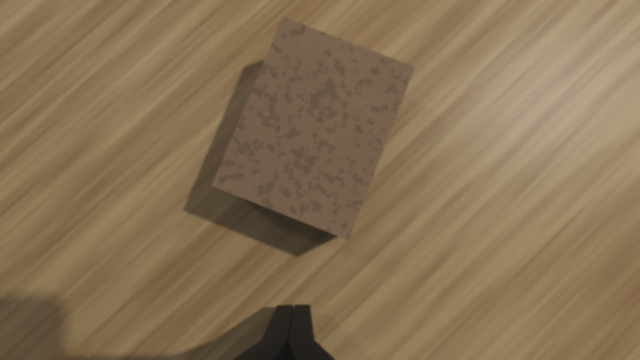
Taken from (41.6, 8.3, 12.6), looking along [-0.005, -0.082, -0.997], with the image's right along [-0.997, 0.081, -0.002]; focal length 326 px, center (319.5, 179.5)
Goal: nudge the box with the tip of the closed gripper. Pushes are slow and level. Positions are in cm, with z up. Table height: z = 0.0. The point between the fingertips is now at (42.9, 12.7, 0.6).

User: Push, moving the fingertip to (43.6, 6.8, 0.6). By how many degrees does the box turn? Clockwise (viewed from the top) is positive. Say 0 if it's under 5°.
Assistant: 23

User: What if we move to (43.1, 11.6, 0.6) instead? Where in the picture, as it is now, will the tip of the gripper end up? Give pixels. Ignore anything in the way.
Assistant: (284, 303)
